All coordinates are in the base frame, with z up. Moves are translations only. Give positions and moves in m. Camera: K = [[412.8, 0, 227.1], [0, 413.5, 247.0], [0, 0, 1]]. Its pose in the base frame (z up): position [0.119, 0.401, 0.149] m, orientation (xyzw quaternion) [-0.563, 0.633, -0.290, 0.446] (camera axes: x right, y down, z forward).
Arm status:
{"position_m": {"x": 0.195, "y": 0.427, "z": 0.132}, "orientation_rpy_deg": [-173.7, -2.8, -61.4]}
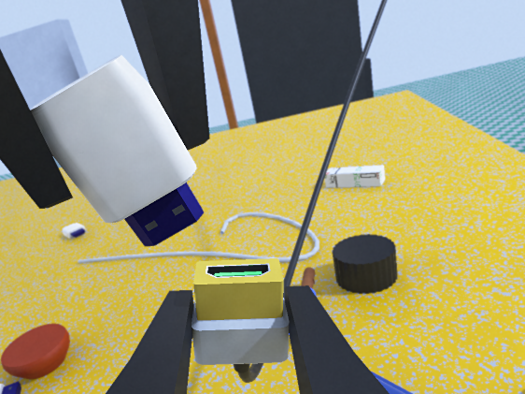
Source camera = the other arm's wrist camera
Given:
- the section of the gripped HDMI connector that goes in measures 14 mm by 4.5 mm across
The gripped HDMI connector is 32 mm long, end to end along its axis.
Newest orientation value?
[-173.7, -2.8, -61.4]
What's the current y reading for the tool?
0.427
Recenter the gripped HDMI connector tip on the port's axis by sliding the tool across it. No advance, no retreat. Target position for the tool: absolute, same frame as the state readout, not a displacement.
{"x": 0.203, "y": 0.415, "z": 0.130}
